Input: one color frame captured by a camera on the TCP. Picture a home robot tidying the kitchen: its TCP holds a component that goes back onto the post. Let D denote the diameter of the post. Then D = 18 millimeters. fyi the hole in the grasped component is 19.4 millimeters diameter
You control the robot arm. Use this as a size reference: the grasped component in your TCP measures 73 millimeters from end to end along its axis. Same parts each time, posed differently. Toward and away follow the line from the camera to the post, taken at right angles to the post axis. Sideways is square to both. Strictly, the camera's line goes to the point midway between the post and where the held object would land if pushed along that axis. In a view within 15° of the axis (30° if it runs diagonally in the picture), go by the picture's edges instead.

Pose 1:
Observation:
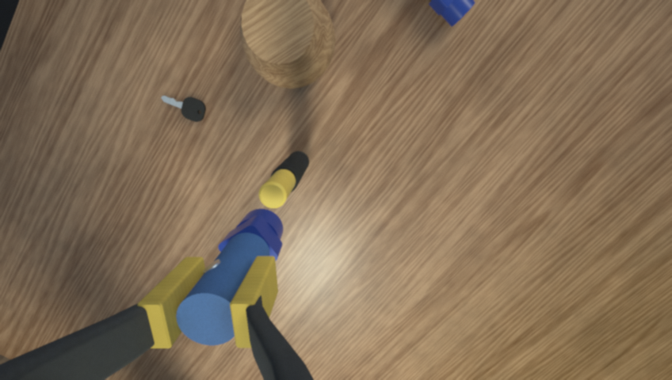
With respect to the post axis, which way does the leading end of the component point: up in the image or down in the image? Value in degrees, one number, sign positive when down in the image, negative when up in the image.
0
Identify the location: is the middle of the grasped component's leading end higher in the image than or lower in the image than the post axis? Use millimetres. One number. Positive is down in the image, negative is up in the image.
+11.5
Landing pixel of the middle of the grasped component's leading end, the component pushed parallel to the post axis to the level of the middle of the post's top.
[272, 212]
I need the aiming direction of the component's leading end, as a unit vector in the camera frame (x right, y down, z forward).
[-0.01, -0.28, 0.96]

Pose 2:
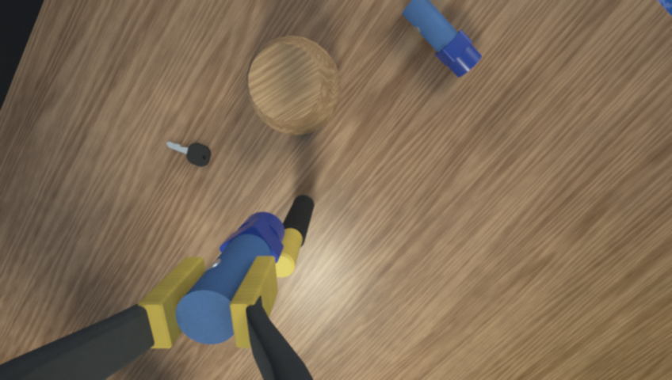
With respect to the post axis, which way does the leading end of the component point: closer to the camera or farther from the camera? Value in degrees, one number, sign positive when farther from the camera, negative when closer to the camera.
+2
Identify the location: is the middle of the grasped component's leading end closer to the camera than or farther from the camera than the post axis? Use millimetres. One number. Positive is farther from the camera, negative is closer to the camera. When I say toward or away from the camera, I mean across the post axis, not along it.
-24.2
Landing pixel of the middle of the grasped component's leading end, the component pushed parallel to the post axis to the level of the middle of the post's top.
[268, 223]
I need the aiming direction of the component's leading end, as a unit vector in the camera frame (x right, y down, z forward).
[0.01, -0.24, 0.97]

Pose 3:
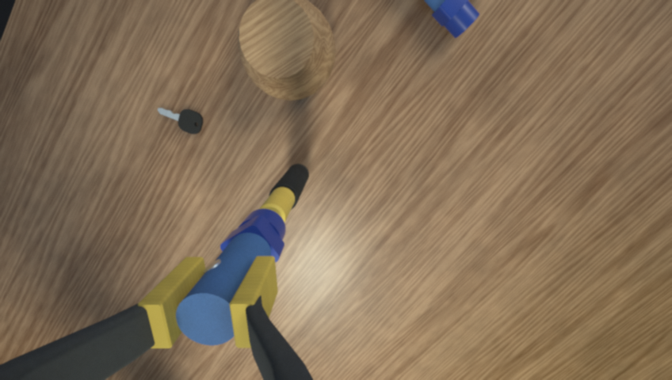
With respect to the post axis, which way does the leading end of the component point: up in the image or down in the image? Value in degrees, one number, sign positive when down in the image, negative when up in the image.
0
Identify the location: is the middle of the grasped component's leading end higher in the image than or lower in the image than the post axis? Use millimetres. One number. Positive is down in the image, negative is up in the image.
+0.2
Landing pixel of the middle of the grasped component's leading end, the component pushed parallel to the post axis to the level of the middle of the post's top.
[270, 218]
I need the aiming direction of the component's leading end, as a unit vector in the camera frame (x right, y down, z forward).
[0.02, -0.28, 0.96]

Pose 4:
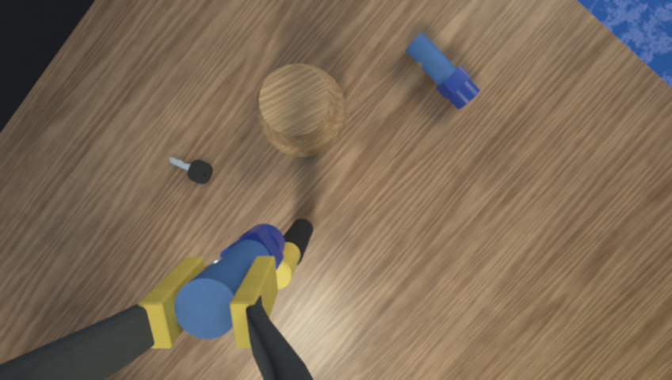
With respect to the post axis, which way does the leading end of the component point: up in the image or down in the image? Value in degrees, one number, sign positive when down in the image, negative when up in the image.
-1
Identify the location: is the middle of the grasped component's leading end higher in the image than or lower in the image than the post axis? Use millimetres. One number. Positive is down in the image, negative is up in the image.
-19.1
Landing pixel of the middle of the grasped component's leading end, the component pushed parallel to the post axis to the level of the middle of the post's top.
[264, 243]
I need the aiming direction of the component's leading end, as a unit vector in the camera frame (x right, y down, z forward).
[0.01, -0.10, 1.00]
